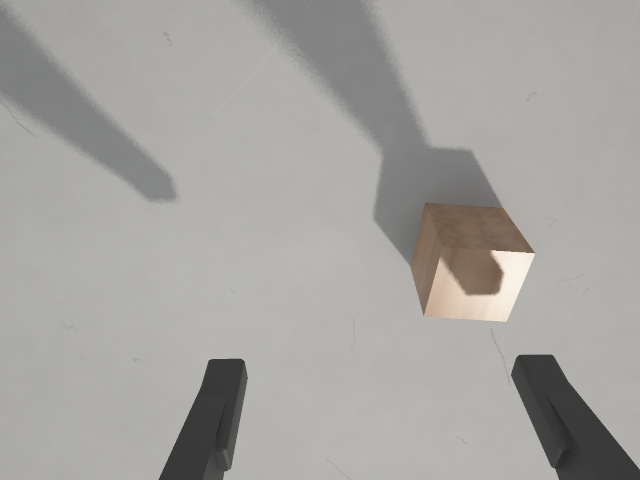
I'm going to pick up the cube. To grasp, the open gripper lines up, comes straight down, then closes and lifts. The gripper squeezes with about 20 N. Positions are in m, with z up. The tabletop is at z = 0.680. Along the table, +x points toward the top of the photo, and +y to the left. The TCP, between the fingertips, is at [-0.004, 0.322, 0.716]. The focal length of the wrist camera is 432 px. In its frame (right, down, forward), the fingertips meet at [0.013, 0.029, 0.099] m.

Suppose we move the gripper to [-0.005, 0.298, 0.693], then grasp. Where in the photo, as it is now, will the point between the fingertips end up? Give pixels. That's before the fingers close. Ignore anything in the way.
[454, 303]

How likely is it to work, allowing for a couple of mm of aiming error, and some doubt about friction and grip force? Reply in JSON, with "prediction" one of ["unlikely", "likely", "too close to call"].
{"prediction": "too close to call"}

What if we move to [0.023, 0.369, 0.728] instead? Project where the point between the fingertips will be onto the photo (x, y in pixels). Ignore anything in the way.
[124, 316]

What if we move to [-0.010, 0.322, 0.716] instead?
[376, 383]

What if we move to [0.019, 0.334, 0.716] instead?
[326, 291]

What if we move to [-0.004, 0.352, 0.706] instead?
[254, 332]
